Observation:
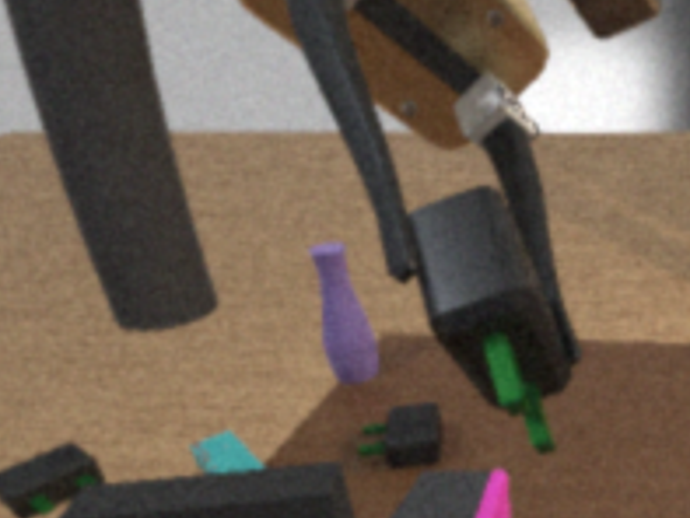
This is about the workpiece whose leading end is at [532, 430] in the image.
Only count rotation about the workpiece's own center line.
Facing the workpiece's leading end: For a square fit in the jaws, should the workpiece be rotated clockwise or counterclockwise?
counterclockwise
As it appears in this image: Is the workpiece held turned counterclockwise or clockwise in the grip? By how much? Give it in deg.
26 deg clockwise
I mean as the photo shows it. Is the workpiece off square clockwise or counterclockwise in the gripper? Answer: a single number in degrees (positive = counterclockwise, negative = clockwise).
-26
